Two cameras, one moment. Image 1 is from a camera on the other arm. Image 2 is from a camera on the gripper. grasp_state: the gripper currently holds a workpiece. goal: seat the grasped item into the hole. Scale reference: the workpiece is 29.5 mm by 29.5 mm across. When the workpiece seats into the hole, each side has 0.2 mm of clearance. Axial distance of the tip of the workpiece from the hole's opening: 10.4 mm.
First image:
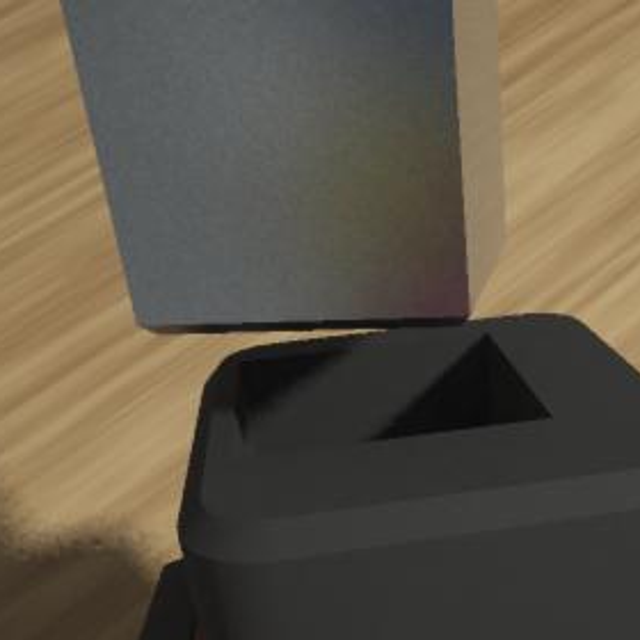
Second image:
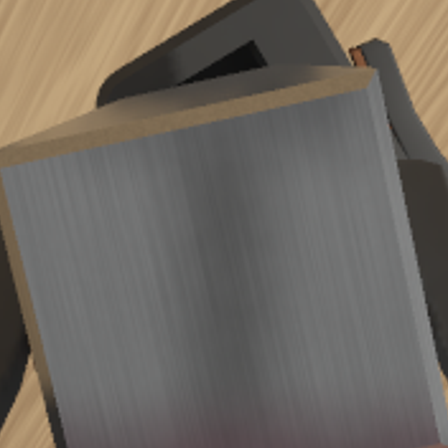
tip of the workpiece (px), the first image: [343, 291]
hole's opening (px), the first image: [377, 386]
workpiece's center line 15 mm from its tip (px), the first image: [323, 125]
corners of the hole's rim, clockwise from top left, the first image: [239, 361], [487, 332], [553, 417], [229, 460]
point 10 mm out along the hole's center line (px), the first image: [367, 291]
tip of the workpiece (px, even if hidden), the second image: [218, 158]
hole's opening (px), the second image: [226, 144]
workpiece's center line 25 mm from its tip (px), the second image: [218, 173]
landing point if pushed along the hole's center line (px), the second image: [217, 153]
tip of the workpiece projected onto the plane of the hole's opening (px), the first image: [356, 391]
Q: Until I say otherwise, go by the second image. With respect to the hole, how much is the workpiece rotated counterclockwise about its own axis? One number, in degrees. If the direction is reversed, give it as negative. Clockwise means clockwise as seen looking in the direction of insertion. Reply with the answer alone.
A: -19
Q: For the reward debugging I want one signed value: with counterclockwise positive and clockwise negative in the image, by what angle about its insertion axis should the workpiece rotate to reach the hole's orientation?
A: 19°
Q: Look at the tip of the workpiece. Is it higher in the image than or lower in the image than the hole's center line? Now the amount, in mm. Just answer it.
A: 1.9 mm lower
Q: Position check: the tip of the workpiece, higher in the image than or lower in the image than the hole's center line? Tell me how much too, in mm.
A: 1.9 mm lower
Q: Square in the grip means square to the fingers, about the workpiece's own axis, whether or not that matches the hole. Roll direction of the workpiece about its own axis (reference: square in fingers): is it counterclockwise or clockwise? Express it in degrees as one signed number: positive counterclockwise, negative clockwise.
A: +10
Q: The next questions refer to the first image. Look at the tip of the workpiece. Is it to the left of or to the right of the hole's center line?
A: left
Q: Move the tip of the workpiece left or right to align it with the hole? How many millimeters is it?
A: 2.3 mm right
